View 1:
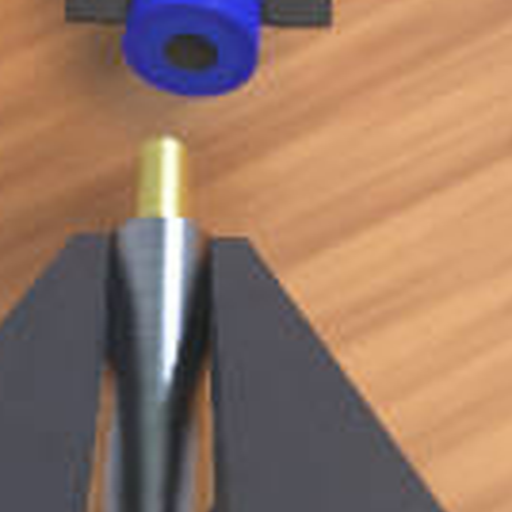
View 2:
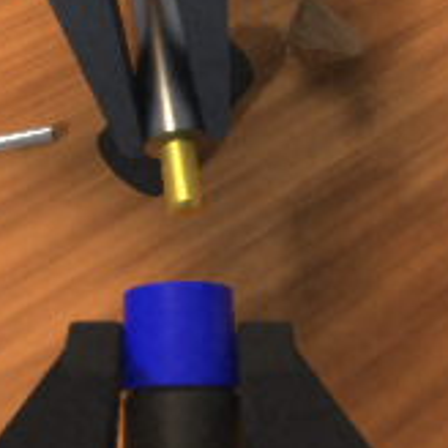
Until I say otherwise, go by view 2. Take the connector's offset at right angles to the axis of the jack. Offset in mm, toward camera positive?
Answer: -2.1 mm
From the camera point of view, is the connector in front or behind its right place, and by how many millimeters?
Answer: Behind, 2.1 mm
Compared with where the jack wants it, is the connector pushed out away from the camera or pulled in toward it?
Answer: Pushed out
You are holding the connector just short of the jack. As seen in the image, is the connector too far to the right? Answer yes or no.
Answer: Yes
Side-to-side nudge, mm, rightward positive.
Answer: -1.6 mm
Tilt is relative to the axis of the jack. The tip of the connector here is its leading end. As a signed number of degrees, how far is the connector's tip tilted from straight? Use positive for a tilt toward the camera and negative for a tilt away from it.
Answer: +7°
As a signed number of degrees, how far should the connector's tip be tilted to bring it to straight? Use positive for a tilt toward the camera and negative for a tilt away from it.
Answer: -7°
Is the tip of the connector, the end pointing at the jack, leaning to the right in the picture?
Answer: Yes
